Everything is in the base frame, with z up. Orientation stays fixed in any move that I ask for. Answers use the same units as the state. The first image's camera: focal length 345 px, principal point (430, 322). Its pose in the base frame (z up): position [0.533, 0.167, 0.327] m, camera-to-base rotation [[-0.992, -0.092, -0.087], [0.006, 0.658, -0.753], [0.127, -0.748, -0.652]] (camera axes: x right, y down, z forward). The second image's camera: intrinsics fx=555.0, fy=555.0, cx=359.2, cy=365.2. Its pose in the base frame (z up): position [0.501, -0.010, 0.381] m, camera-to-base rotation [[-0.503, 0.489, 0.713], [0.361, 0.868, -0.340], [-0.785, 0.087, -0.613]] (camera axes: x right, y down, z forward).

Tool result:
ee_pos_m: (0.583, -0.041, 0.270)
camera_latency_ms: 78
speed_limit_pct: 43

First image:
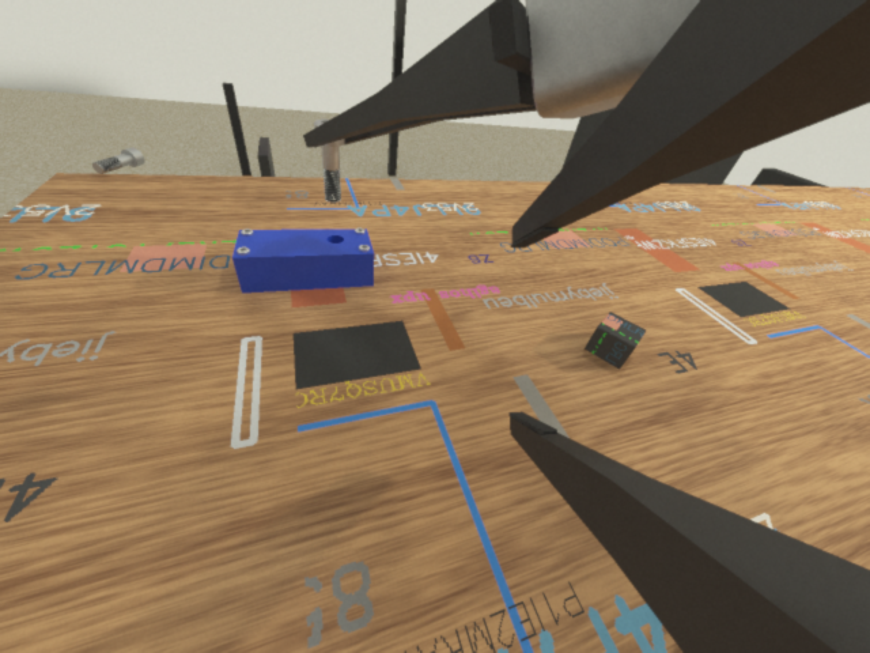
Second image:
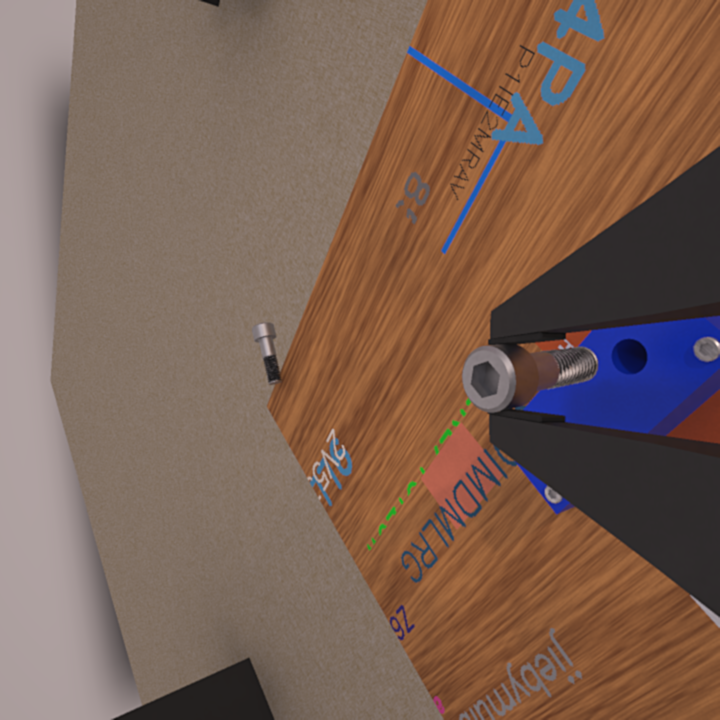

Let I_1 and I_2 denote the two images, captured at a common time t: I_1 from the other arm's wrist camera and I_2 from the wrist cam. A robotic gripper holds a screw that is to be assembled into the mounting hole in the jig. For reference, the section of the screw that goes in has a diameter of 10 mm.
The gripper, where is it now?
(0.583, -0.041, 0.270)
